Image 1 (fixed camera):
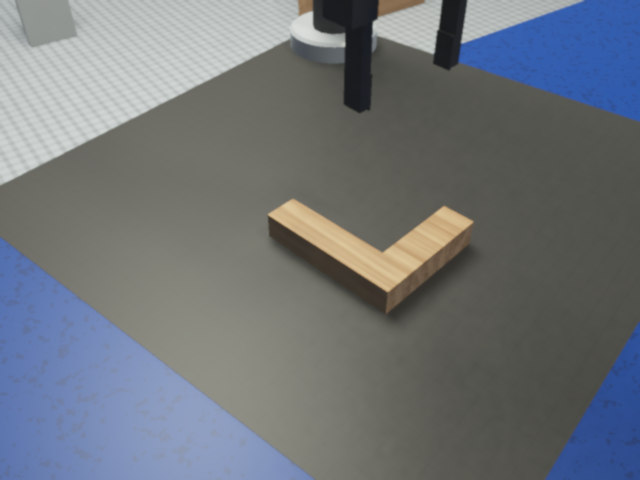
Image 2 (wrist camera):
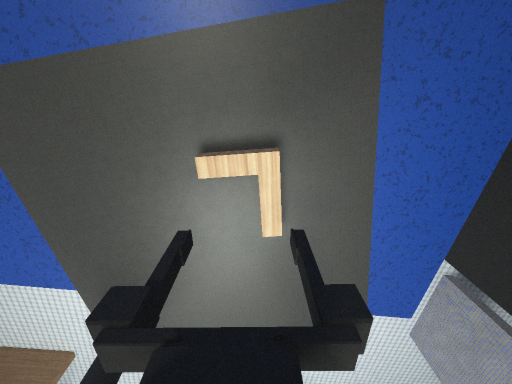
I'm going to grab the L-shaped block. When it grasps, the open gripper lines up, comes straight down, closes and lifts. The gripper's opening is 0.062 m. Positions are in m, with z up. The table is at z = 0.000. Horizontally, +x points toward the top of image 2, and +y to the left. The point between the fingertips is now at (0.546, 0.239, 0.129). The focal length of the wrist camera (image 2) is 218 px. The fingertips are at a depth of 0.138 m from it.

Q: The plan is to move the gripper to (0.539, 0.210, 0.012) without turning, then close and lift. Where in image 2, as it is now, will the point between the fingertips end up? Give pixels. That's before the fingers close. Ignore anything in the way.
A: (272, 183)

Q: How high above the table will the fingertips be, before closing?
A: 0.012 m

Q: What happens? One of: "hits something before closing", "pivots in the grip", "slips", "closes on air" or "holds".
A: holds

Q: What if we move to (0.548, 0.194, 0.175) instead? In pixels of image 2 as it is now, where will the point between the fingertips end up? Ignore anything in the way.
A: (337, 293)

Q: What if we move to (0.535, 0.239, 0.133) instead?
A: (241, 254)

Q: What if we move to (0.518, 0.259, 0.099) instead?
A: (219, 244)

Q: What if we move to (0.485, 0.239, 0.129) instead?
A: (243, 306)

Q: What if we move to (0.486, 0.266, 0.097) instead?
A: (214, 273)

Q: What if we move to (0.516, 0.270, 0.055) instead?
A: (215, 219)

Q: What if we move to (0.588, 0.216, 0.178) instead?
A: (294, 212)

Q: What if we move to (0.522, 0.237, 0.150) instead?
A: (243, 290)
